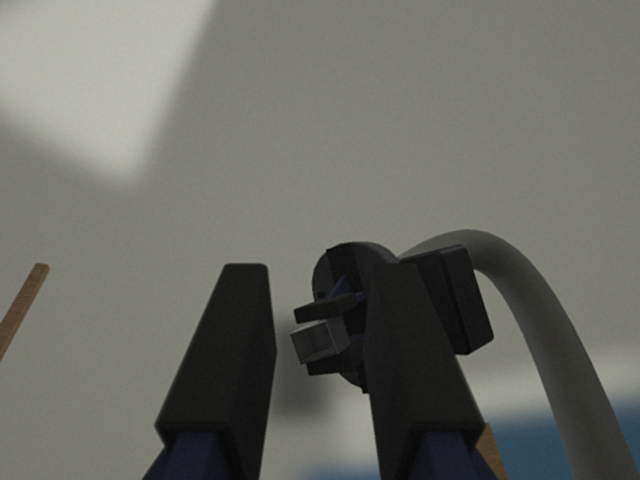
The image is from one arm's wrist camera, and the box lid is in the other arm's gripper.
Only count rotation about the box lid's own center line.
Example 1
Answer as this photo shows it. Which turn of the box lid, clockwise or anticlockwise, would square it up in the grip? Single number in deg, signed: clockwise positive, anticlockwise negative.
8
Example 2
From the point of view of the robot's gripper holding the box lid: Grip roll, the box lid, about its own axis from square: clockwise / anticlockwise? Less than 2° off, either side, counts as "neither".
Clockwise
